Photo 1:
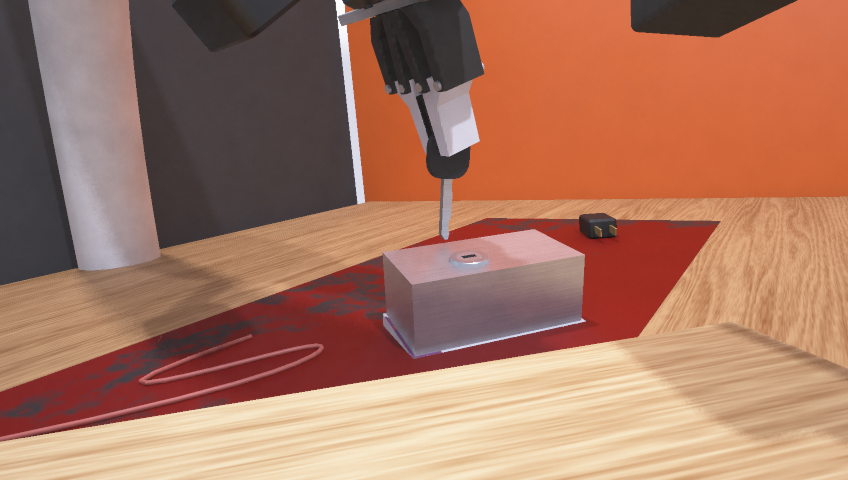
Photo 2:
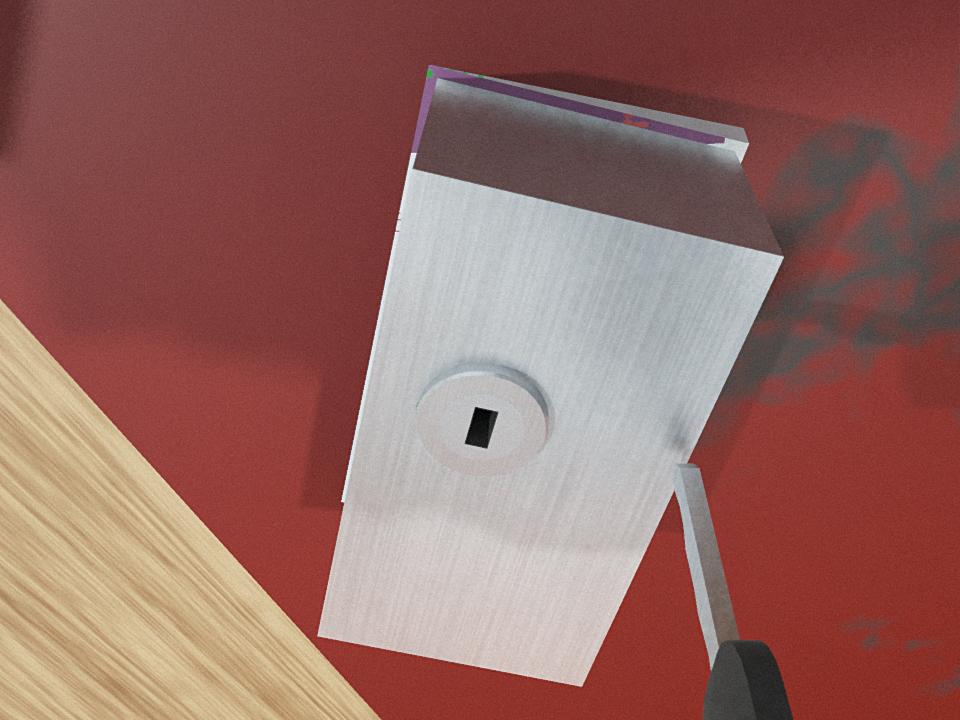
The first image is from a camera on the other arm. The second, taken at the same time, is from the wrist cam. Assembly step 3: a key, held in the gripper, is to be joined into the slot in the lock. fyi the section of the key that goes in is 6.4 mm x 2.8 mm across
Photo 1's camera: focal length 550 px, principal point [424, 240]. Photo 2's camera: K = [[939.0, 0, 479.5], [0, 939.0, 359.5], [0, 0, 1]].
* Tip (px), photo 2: [683, 467]
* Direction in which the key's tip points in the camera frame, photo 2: [0.00, -0.66, 0.75]
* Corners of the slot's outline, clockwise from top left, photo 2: [475, 406], [498, 411], [487, 448], [464, 443]

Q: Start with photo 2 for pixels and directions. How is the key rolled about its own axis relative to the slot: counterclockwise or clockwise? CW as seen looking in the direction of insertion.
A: Counterclockwise
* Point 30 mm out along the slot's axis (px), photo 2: [469, 584]
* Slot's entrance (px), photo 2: [481, 427]
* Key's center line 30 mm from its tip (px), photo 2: [722, 648]

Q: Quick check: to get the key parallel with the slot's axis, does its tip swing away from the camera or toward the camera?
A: Away

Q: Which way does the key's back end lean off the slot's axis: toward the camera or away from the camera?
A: Away

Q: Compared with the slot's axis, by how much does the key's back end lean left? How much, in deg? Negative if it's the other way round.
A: -2

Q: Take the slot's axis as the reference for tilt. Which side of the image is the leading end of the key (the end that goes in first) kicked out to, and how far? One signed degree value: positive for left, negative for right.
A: 2°
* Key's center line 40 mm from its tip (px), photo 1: [448, 165]
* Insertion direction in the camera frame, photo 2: [0.05, -0.56, 0.83]
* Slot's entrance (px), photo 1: [469, 256]
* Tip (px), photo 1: [444, 238]

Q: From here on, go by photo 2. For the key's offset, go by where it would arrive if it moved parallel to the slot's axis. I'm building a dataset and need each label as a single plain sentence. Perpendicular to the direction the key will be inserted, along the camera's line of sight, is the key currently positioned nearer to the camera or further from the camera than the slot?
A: It is positioned further from the camera.

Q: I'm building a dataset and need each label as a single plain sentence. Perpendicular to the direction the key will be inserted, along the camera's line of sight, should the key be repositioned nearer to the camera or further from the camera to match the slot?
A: It should be repositioned nearer to the camera.
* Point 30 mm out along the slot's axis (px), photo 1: [468, 197]
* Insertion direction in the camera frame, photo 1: [0.04, 0.95, 0.31]
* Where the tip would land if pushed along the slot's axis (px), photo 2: [682, 466]
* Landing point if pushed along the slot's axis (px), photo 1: [444, 239]

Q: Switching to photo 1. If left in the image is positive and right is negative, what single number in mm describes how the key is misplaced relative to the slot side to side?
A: +12.4 mm

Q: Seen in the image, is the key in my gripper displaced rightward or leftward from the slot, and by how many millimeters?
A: Leftward, 12.4 mm

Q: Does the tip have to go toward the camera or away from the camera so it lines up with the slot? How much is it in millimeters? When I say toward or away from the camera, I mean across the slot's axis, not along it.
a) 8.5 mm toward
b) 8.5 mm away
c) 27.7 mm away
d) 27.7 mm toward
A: d

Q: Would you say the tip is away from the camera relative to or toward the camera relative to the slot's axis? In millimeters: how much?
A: Away, 27.7 mm
